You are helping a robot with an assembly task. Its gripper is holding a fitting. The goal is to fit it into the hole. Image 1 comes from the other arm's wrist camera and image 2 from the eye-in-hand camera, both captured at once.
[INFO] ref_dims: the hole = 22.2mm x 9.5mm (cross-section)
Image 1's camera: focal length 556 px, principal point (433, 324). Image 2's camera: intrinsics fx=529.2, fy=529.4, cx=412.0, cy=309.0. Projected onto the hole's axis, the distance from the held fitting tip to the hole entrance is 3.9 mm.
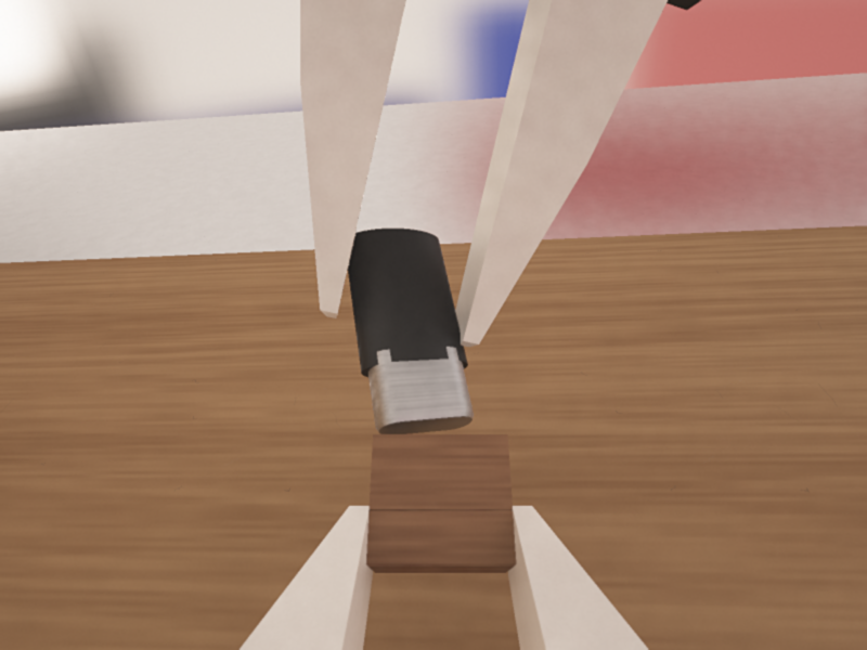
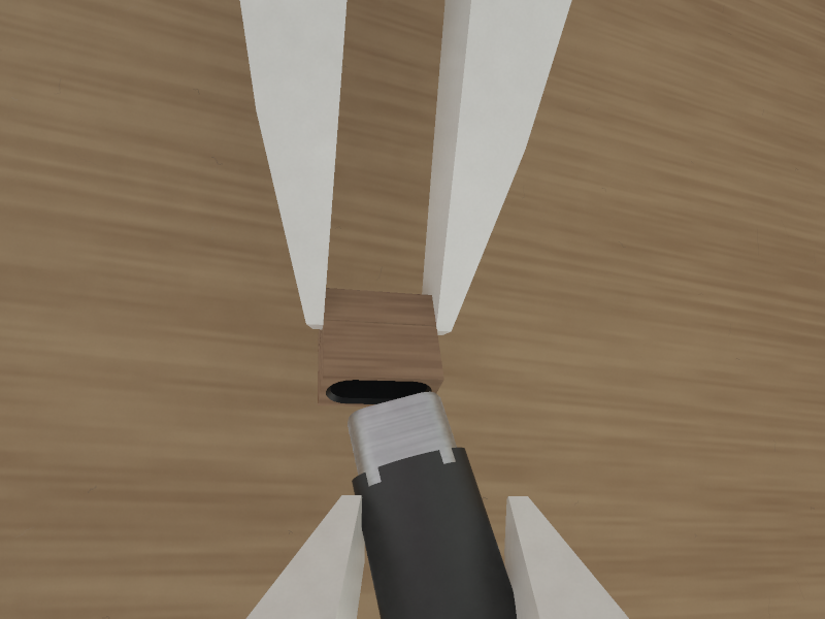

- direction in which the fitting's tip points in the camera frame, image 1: [0.18, 0.86, -0.47]
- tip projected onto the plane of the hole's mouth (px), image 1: (426, 443)
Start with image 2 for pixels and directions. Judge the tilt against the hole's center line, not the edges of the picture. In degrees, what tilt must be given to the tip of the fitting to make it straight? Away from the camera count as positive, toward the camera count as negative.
+2°
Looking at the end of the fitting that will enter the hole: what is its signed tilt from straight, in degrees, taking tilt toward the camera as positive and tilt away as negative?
2°
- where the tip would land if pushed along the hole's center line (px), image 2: (392, 392)
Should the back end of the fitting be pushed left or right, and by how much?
Left, 10°
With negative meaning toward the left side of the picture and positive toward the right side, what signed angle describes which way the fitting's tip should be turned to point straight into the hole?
+10°
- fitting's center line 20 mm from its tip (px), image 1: (411, 342)
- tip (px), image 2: (393, 407)
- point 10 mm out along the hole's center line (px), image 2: (382, 434)
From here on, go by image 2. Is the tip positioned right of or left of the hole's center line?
right
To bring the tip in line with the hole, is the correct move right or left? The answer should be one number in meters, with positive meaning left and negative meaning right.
0.0029
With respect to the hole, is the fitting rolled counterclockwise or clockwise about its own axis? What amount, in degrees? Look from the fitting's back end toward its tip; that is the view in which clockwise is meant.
15° counterclockwise
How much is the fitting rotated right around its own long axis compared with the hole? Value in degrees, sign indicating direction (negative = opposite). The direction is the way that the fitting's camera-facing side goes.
-15
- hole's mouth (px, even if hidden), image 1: (440, 444)
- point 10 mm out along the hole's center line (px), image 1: (439, 399)
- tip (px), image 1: (426, 425)
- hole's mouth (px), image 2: (379, 392)
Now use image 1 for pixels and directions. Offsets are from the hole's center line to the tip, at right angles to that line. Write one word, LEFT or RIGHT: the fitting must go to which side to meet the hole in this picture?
RIGHT
